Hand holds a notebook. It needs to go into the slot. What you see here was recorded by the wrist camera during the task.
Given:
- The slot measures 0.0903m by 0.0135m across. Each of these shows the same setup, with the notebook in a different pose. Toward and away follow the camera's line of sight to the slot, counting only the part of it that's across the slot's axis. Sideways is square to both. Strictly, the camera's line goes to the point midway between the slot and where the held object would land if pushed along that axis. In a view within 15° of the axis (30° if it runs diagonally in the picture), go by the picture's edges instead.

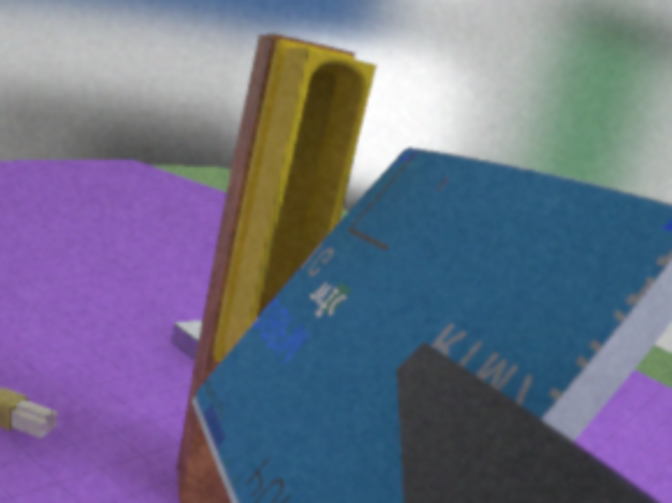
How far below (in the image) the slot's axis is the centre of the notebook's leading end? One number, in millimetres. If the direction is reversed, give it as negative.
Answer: 9.2
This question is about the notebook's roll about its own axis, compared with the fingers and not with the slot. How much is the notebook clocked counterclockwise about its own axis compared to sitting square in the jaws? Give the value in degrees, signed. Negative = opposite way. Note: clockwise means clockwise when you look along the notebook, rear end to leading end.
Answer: 1
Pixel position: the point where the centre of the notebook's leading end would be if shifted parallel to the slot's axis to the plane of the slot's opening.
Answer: x=306, y=272

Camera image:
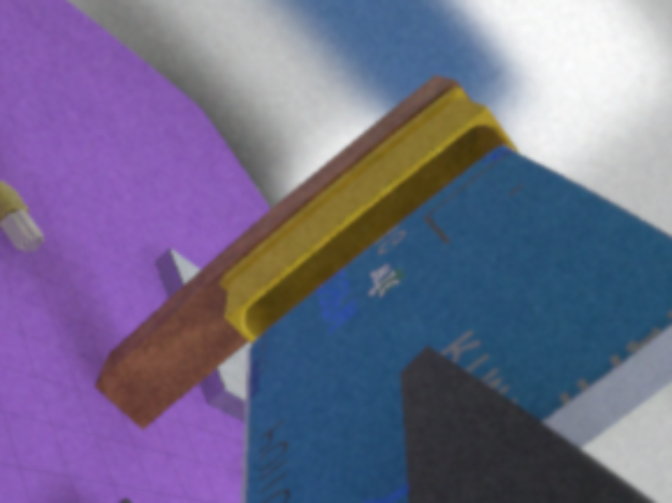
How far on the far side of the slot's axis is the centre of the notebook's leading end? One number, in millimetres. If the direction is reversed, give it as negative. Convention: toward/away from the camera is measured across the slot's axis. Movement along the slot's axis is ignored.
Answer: 0.6
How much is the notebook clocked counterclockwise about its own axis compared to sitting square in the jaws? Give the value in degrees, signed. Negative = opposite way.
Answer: -6
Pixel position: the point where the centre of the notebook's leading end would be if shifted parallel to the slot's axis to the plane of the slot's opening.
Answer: x=373, y=238

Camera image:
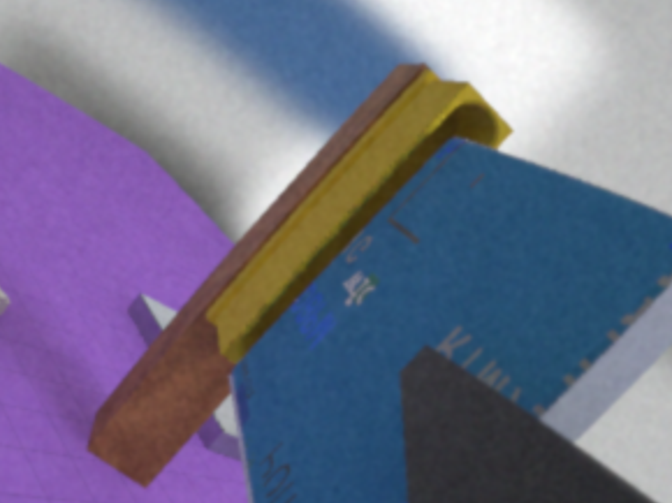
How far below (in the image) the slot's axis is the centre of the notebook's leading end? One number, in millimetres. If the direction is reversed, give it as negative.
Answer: 6.6
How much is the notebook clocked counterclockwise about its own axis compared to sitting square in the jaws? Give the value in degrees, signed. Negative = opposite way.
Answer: 0
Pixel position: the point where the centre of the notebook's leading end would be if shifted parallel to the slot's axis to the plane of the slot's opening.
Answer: x=350, y=264

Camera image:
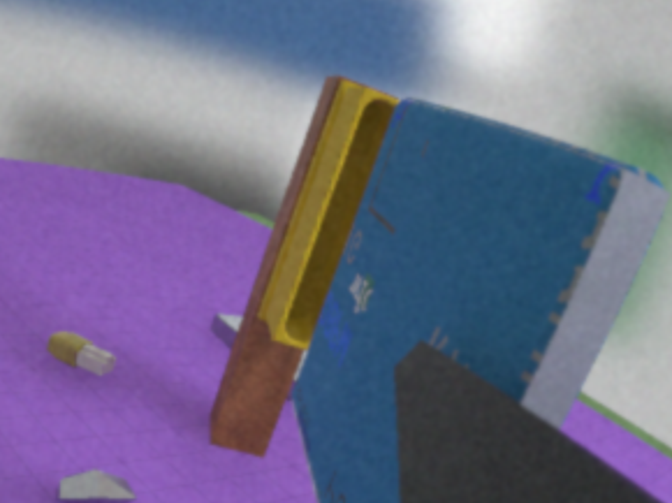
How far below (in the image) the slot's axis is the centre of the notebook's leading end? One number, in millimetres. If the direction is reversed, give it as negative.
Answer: -3.5
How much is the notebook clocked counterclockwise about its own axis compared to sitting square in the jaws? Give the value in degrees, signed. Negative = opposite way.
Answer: 25
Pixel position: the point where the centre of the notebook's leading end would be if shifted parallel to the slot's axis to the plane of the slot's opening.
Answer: x=317, y=214

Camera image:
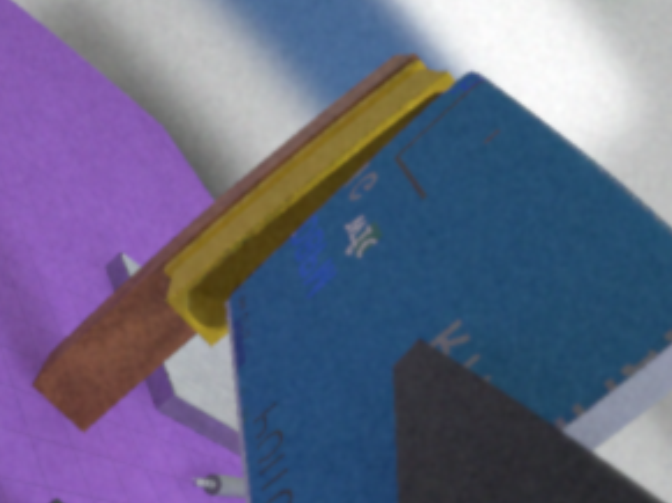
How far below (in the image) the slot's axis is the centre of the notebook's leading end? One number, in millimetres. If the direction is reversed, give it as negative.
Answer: -5.2
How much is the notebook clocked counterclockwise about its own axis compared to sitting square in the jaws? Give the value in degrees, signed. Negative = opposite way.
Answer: -1
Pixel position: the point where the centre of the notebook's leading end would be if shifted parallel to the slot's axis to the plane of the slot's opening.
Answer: x=349, y=190

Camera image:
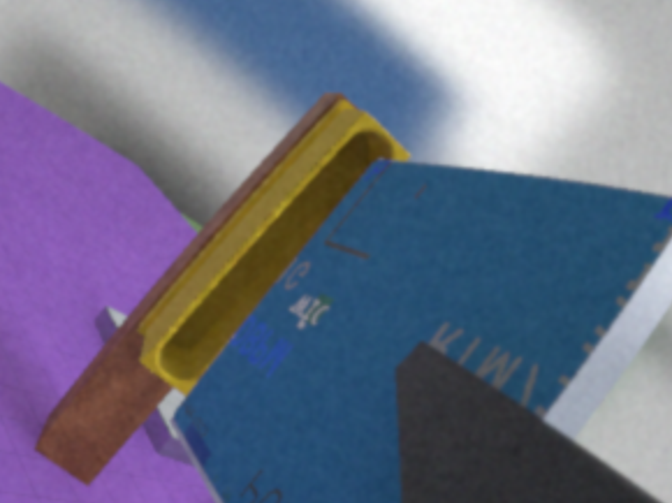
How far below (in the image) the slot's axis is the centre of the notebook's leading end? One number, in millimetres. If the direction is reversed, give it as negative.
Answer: 4.2
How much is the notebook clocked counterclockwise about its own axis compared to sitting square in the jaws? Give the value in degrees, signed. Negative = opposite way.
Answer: 1
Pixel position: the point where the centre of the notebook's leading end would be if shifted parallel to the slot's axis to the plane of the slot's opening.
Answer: x=277, y=273

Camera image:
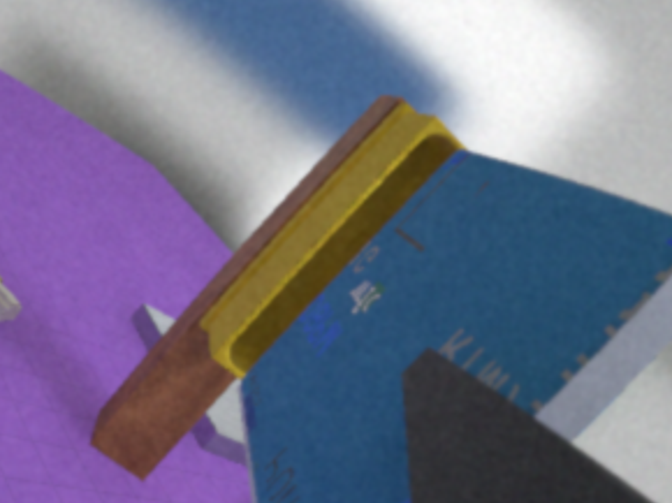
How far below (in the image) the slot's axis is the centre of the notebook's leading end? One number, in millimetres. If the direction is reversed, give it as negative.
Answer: 0.0
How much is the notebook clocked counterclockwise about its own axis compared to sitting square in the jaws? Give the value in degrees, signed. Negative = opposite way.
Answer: 0
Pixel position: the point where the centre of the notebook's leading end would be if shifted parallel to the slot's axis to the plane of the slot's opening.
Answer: x=343, y=256

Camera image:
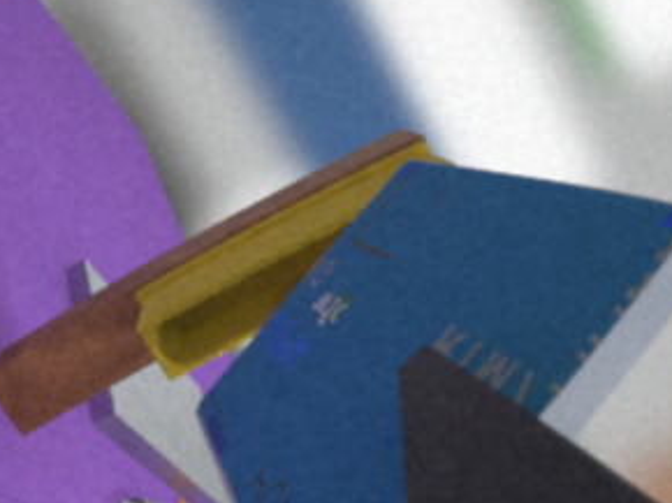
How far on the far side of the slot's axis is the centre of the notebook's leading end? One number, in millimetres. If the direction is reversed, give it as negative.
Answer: 2.7
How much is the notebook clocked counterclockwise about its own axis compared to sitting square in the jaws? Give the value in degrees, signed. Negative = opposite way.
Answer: 0
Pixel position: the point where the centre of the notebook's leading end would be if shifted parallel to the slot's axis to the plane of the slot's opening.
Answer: x=309, y=283
